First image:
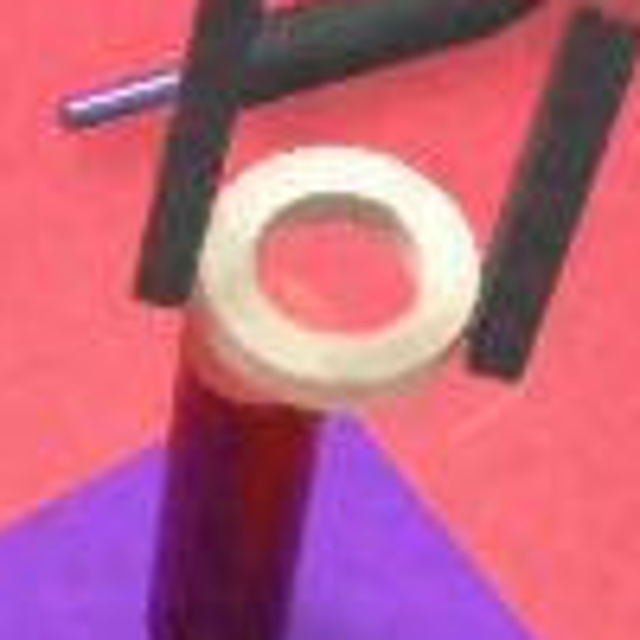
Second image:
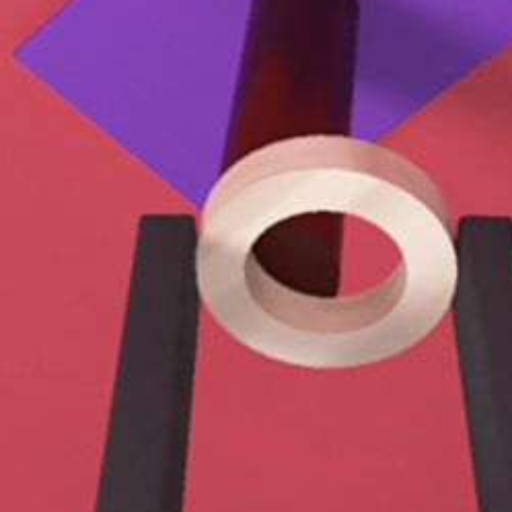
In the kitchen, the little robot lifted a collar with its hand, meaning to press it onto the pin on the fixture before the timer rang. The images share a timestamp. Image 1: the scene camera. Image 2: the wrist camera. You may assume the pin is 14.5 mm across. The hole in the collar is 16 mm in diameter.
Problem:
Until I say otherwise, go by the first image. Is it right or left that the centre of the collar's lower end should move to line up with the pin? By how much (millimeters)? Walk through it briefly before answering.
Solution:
Leading end at (332, 295), pin at (259, 337)
Gap along the axis ≈ 0.4 mm
Pushed straight on, it lands at (332, 297)
Its miss has a component of 65.4 px right
Scale that way ≈ 10.95 px/mm
Offset = 65.4 / 10.95 = 6.0 mm
Final answer: 6.0 mm left
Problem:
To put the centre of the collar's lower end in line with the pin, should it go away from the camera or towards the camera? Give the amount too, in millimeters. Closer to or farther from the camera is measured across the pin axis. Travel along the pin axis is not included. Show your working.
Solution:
The first image: leading end at (332, 295), pin at (259, 337)
The second image: leading end at (328, 238), pin at (270, 276)
Let g be the gap along the axis, d the offset away from the first image's camera, and s the offset to the right in the first image
s ≈ 6.0 mm
In the first image it looks 4.8 mm out along the axis: 0.54 g + 0.84 d - 0.01 s = 4.8
In the second image it looks -4.5 mm out along the axis: 0.66 g - 0.75 d - 0.1 s = -4.5
Solving: g = 0.4 mm, d = 5.5 mm
Final answer: 5.5 mm towards
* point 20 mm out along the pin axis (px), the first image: (277, 215)
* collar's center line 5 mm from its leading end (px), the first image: (338, 265)
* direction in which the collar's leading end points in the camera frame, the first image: [-0.04, 0.56, 0.83]
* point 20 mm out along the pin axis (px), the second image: (252, 417)
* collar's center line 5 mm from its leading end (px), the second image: (326, 271)
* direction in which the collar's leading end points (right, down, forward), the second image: [0.00, -0.67, 0.74]
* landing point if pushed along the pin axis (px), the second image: (328, 236)
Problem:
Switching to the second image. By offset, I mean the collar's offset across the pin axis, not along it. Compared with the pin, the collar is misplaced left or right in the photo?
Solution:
Right
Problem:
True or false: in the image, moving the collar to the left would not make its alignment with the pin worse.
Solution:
True
